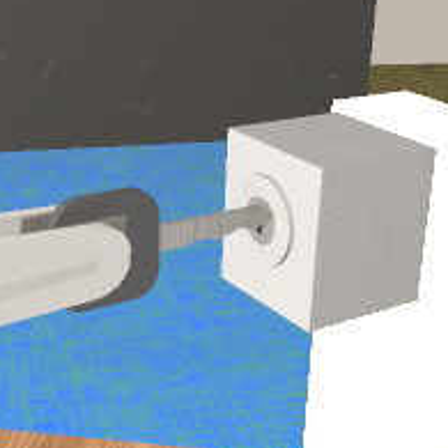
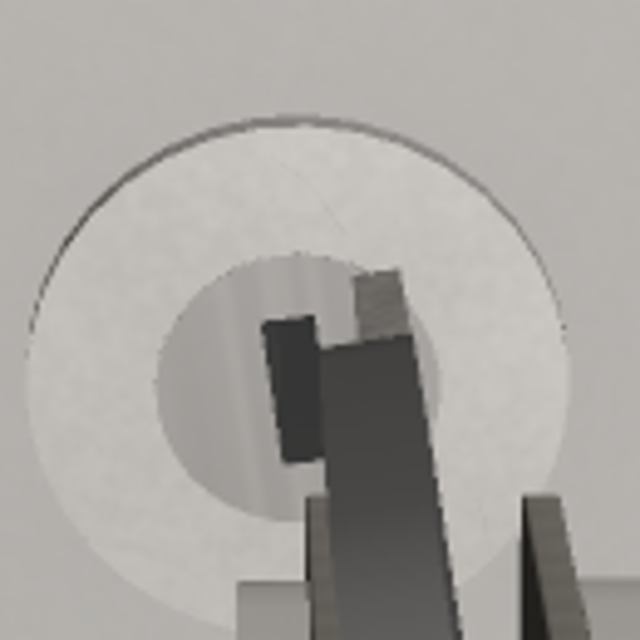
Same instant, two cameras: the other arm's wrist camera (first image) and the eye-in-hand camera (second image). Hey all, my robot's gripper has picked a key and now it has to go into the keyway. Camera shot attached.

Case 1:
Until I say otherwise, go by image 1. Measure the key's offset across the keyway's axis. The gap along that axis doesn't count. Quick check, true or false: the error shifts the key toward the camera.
True
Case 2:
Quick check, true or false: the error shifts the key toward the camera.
True
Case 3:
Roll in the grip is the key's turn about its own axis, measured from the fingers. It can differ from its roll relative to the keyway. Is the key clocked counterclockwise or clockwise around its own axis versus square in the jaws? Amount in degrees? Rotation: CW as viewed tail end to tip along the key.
counterclockwise, 9 deg
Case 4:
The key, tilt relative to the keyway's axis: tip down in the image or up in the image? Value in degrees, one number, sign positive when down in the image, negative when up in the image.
0
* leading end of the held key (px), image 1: [270, 215]
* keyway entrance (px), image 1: [260, 220]
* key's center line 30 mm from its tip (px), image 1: [165, 237]
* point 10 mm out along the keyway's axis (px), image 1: [227, 227]
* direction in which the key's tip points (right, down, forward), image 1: [0.81, -0.18, 0.56]
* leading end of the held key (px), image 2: [385, 318]
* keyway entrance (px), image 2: [298, 390]
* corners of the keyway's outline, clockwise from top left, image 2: [260, 321], [314, 314], [335, 458], [282, 465]
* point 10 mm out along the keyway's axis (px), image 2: [301, 478]
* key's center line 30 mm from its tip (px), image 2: [415, 606]
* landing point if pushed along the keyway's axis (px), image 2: [384, 317]
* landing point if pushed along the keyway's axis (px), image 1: [270, 215]
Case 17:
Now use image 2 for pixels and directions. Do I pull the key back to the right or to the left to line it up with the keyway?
left
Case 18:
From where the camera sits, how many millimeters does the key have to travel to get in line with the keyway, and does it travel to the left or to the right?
4 mm, to the left
